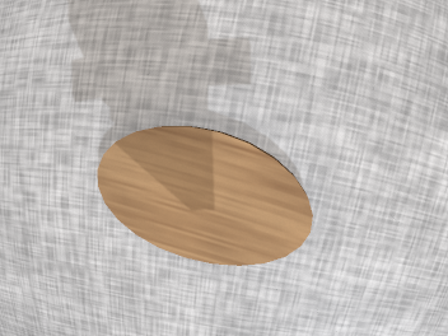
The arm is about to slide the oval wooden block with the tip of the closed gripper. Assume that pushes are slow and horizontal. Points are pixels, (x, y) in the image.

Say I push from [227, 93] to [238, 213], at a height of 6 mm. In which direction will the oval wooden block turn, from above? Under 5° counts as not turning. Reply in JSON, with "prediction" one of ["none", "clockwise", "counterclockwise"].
{"prediction": "clockwise"}
